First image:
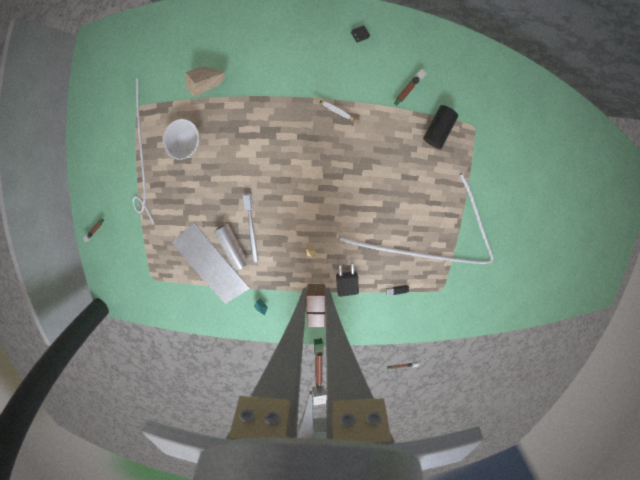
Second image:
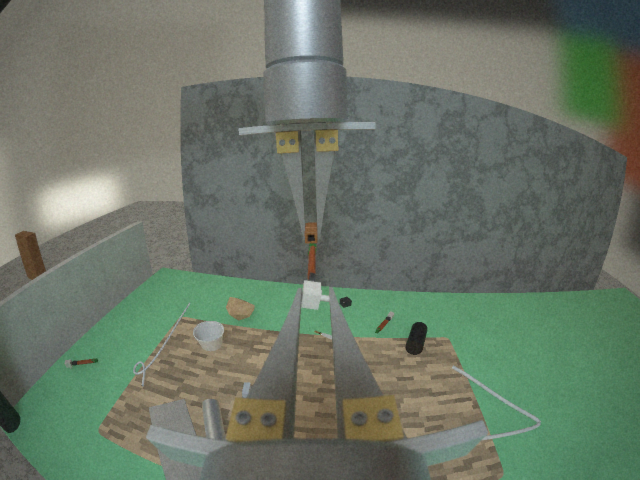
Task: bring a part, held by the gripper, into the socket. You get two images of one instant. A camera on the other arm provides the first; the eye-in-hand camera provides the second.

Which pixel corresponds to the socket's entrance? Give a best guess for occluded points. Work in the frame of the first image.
(316, 321)
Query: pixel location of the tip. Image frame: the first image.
(318, 341)
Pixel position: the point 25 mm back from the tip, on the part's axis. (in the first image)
(318, 366)
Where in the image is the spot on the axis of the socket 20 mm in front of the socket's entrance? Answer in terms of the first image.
(316, 344)
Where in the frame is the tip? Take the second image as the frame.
(312, 246)
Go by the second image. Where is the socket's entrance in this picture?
(311, 237)
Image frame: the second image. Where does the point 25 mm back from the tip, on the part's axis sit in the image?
(311, 262)
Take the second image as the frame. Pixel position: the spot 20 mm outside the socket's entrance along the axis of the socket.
(310, 248)
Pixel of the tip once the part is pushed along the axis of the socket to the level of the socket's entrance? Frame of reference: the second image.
(312, 237)
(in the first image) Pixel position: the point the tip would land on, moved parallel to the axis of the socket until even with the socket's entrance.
(318, 321)
